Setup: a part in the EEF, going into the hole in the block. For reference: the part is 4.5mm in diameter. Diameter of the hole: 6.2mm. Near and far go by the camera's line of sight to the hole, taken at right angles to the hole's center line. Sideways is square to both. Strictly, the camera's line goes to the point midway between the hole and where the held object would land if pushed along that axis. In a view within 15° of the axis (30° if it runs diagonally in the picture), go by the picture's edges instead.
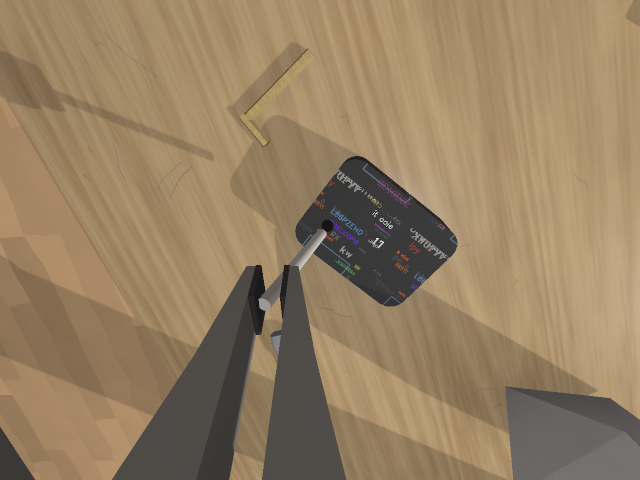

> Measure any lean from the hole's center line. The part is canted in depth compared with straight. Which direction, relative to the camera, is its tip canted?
Toward the camera
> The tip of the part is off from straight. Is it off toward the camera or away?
toward
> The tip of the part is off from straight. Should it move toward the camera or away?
away
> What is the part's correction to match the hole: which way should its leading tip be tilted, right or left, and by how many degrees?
Left, 8 degrees
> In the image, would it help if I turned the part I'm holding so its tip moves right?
No
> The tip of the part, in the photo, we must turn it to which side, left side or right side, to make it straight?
left
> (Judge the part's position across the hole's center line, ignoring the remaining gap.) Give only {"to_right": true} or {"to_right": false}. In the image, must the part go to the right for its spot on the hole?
{"to_right": true}
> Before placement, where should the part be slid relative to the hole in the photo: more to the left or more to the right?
It should be slid more to the right.
